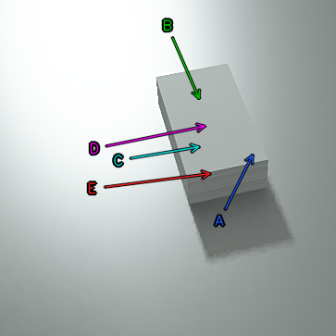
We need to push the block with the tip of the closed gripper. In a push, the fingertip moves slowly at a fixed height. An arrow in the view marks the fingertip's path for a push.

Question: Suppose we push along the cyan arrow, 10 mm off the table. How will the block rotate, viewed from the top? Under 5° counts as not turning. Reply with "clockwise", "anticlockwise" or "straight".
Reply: anticlockwise
